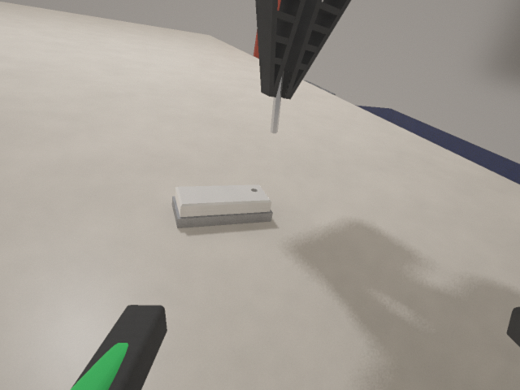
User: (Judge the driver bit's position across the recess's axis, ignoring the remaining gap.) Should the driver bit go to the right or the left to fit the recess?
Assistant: It should go to the left.
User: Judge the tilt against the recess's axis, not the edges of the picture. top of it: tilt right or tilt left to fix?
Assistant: right
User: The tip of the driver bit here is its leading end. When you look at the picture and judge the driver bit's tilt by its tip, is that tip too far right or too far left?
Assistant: The tip is too far right.
